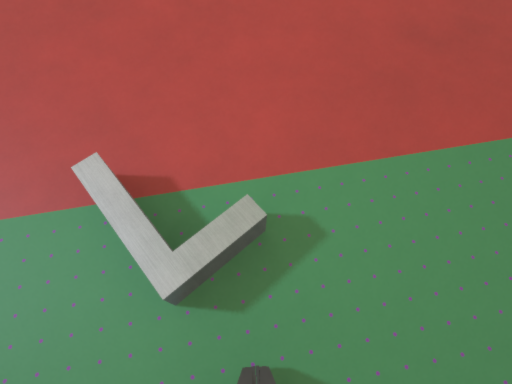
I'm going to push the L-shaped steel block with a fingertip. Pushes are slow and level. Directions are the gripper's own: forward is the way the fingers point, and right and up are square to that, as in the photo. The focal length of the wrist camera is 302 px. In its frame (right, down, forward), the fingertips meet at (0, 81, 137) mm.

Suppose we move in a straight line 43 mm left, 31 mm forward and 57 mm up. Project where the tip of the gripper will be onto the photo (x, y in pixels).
(173, 238)

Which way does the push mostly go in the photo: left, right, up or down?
up

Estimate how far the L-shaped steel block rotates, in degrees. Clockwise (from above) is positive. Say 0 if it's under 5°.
0
